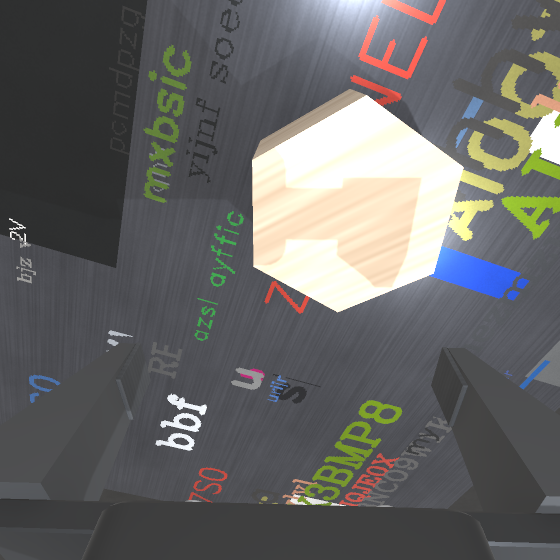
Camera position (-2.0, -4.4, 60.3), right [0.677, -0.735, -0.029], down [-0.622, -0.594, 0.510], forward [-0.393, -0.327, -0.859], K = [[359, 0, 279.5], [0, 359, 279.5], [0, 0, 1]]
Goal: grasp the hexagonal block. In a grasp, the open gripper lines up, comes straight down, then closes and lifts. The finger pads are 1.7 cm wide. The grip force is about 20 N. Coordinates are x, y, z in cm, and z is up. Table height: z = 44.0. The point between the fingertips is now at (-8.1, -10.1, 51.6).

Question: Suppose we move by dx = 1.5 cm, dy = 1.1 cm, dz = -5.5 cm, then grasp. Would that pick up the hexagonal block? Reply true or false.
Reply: false

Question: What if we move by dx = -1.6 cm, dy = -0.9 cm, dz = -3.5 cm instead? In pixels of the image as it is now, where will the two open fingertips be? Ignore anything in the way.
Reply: (171, 337) and (389, 340)

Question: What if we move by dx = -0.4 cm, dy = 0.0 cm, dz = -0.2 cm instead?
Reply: (141, 364) and (423, 369)
